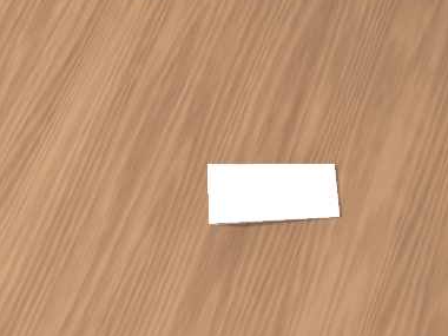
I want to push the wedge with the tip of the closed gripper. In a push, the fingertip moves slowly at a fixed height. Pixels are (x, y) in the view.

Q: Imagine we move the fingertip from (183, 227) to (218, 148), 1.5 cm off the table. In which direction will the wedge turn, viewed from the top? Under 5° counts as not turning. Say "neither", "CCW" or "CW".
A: CW
